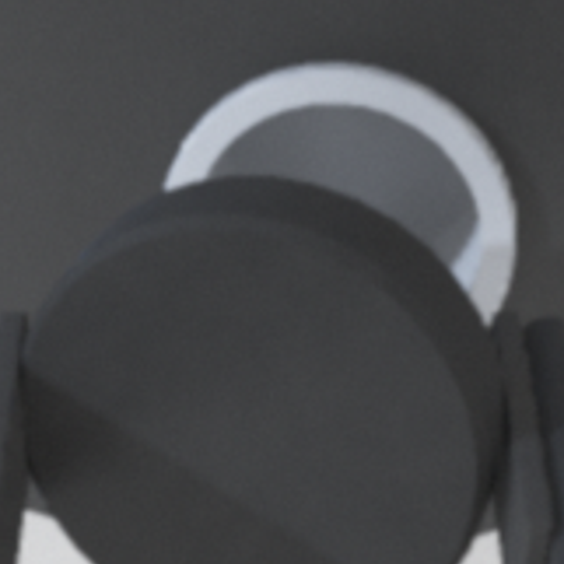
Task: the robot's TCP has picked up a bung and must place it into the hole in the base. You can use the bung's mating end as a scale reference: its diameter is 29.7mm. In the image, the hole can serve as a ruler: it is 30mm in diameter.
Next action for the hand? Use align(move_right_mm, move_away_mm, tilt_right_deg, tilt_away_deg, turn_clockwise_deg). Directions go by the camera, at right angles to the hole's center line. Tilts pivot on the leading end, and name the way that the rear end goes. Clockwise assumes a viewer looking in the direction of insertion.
align(-0.3, -1.6, 9, -1, 0)

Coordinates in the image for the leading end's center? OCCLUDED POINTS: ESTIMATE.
(325, 304)

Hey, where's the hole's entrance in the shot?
(335, 240)

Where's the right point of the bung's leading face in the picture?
(439, 337)

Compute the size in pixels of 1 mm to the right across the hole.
9.8

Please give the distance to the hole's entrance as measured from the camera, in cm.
19.2 cm

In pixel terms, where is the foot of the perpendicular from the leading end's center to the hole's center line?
(325, 289)
